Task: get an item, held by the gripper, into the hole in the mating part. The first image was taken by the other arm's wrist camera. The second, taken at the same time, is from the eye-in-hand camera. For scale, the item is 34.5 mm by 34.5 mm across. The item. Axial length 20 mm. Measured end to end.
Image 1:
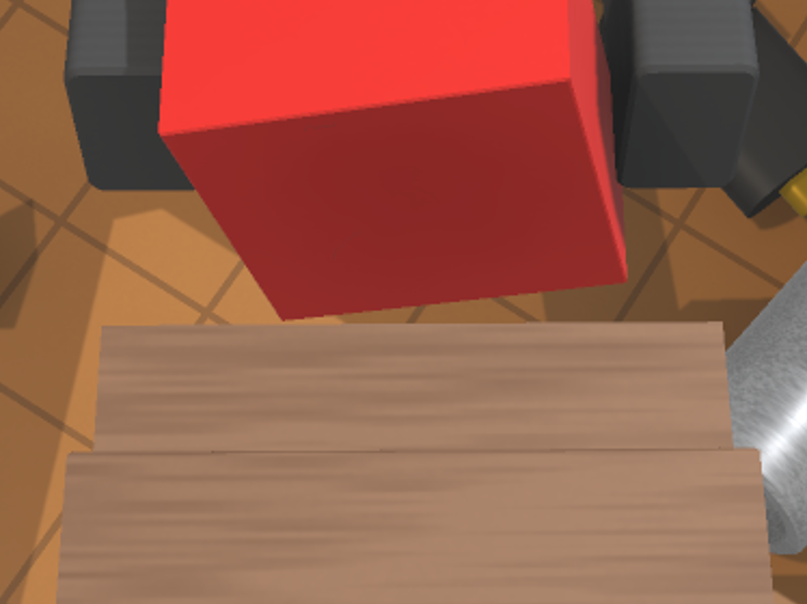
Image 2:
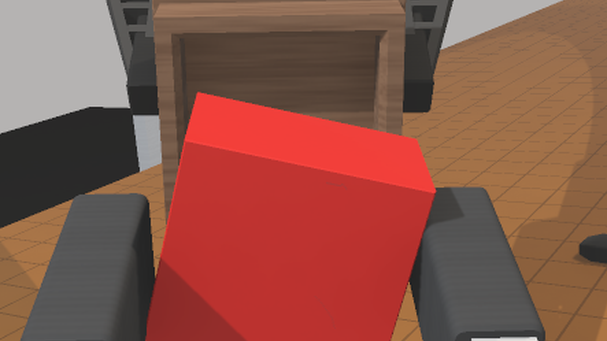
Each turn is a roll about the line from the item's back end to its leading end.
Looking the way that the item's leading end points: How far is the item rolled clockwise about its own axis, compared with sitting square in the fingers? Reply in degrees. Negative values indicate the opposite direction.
13.7

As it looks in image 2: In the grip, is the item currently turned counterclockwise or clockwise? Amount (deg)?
13.7 deg clockwise

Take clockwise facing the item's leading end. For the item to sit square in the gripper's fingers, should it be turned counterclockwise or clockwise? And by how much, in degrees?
13.7 deg clockwise
